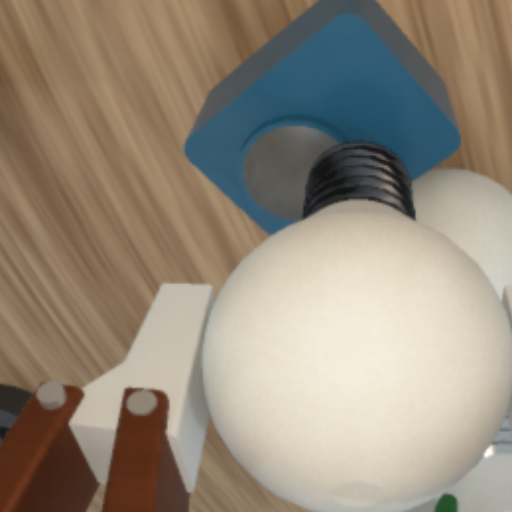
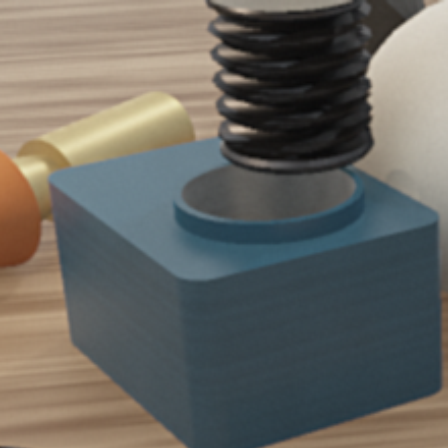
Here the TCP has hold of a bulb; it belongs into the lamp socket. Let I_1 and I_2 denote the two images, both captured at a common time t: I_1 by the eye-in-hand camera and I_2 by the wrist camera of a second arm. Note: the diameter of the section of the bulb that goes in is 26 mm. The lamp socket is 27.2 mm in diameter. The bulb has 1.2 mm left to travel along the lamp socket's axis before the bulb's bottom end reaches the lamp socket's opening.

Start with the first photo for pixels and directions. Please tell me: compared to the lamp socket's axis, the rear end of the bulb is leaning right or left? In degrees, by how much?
0°
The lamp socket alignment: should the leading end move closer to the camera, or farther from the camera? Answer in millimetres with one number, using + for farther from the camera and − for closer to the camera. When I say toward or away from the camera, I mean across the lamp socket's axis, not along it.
-1
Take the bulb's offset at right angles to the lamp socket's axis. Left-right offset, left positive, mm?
-15 mm
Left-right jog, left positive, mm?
15 mm
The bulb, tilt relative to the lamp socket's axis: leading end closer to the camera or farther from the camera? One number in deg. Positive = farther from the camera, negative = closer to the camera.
0
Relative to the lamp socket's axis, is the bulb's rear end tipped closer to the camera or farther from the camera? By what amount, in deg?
0°
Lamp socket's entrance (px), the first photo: [297, 175]
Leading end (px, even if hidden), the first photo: [358, 184]
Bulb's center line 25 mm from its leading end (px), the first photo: [358, 248]
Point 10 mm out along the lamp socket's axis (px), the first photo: [294, 198]
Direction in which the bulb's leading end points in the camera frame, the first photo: [0.00, -0.48, 0.88]
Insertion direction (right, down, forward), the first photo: [0.00, -0.48, 0.88]
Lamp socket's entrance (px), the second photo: [268, 189]
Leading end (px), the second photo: [297, 150]
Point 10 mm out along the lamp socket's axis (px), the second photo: [264, 126]
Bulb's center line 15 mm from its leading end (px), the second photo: [291, 59]
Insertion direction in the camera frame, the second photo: [0.01, 0.86, 0.51]
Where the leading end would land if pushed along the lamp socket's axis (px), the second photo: [297, 157]
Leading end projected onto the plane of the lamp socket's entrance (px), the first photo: [358, 181]
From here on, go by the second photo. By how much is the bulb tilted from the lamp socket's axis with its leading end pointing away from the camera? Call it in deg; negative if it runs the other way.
0
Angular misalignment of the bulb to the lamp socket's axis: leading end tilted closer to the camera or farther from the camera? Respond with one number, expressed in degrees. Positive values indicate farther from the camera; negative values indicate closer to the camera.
0
